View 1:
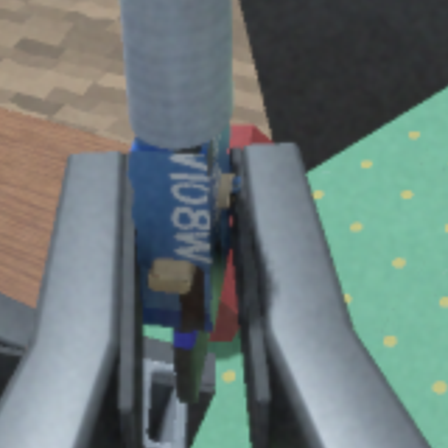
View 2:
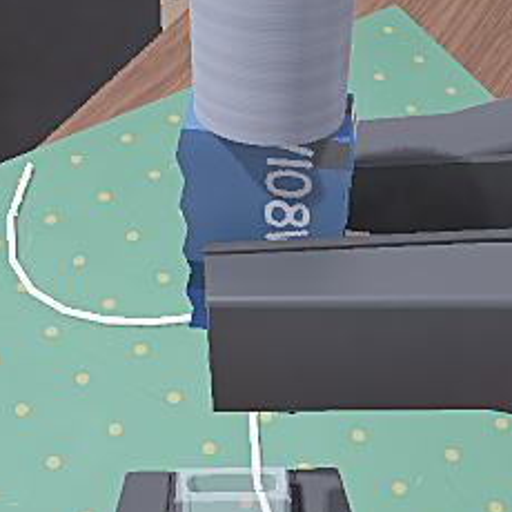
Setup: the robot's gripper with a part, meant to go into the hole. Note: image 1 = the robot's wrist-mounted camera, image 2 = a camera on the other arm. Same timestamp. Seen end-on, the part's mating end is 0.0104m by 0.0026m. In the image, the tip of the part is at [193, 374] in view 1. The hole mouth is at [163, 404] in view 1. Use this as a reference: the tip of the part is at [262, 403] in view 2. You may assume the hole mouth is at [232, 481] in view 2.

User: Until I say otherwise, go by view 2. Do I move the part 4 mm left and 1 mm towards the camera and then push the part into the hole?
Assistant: Not yet. Tilt the part's tail end 17° away from the camera, pivoting on its tip. Turn it 9° counterclockwise, as seen from its tail end. Then make that move, and slide it straight in.

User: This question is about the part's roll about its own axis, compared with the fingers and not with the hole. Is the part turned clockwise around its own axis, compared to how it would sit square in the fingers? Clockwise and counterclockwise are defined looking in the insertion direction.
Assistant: Yes
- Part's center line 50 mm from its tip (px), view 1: [177, 21]
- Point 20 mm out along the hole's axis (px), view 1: [204, 300]
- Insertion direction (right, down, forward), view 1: [-0.27, 0.79, 0.55]
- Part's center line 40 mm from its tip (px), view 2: [269, 107]
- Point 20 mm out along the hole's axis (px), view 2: [230, 345]
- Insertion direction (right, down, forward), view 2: [-0.01, 0.83, 0.56]
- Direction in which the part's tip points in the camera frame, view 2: [-0.02, 0.64, 0.77]
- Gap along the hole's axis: 11 mm
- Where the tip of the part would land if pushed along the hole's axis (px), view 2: [261, 475]
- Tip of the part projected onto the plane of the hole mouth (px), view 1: [170, 430]
